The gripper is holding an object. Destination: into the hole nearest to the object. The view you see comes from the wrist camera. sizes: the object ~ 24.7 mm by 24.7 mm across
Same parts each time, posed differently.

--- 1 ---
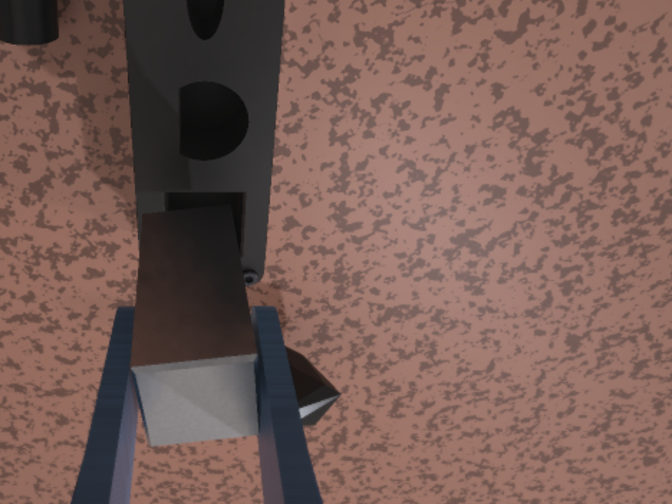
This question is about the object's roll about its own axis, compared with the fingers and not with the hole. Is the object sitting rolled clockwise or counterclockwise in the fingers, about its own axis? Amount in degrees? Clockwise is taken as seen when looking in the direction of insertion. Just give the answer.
counterclockwise, 5.7°

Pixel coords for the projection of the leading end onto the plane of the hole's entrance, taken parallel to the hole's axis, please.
(191, 202)

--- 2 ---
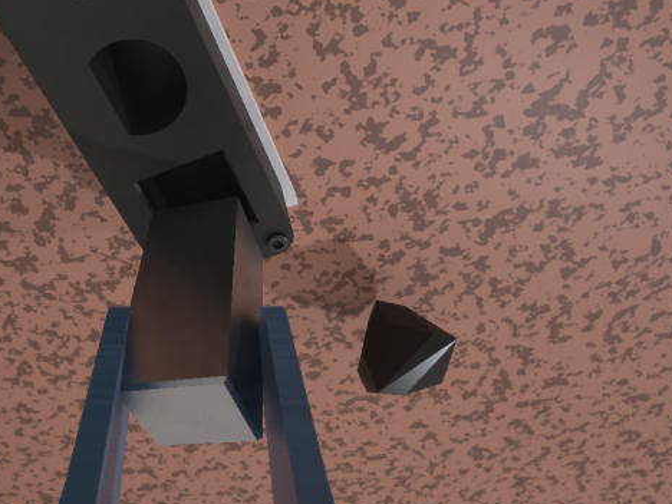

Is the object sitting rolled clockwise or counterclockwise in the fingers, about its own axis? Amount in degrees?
counterclockwise, 19.7°

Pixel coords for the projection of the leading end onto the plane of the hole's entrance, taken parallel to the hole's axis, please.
(208, 225)

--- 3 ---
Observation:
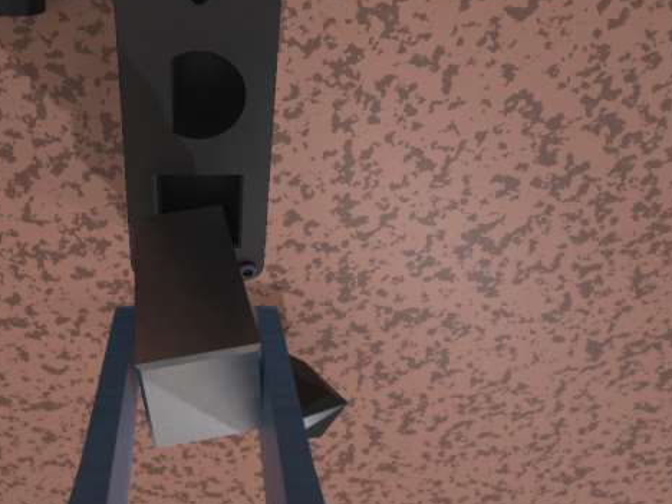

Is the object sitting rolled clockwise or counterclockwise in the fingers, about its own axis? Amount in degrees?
counterclockwise, 6.2°

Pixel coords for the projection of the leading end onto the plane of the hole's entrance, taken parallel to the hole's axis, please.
(183, 221)

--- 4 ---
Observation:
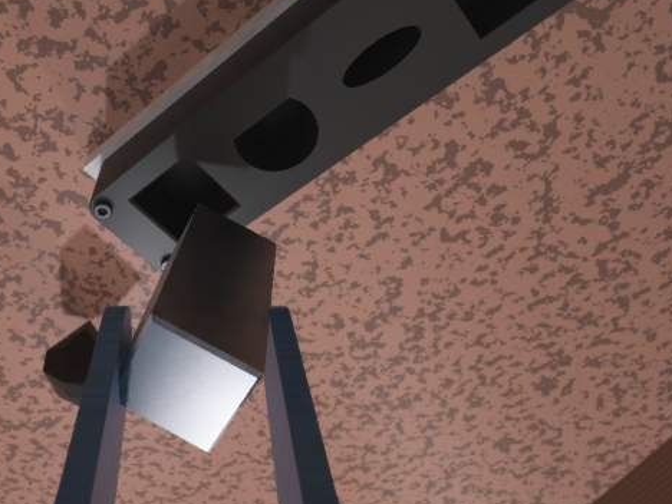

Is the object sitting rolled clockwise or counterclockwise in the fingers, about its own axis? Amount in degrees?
clockwise, 25.1°

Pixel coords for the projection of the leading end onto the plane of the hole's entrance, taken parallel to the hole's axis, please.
(216, 205)

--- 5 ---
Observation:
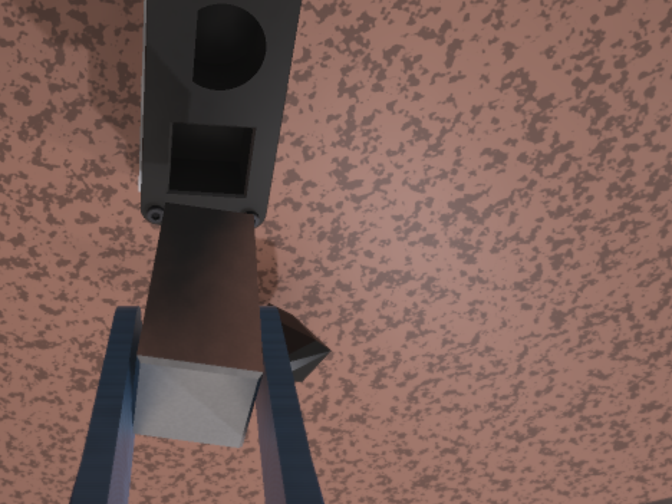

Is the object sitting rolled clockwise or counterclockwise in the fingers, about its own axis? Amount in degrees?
clockwise, 7.2°

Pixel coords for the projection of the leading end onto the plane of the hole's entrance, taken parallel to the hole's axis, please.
(202, 189)

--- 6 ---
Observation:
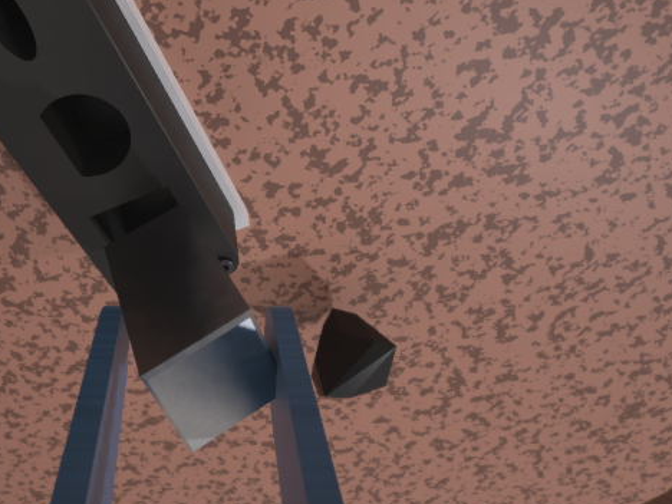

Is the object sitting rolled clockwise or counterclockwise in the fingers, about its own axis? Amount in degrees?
counterclockwise, 23.8°

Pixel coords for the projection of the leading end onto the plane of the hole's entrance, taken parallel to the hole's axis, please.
(162, 229)

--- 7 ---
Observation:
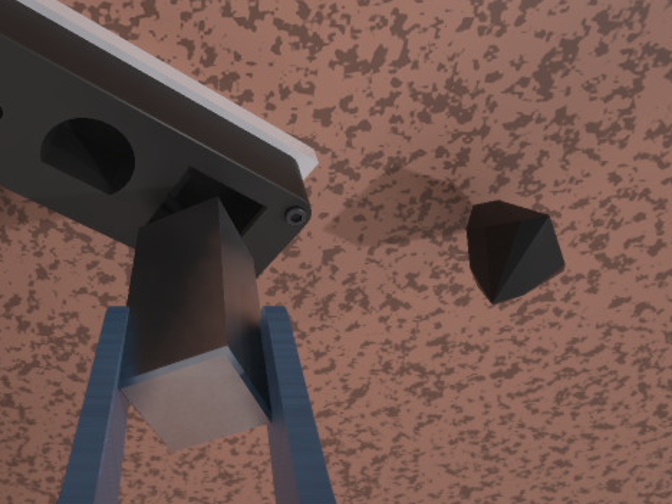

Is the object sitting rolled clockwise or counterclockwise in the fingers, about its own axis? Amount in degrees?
counterclockwise, 25.9°

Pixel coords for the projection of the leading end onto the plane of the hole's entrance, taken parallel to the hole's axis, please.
(197, 227)

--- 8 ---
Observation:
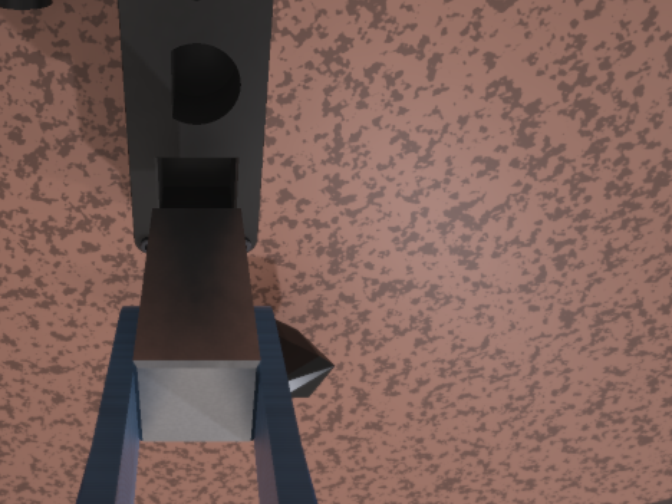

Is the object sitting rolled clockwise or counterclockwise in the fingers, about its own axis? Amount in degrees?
0.0°

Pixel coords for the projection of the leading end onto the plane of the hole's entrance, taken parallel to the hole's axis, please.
(196, 192)
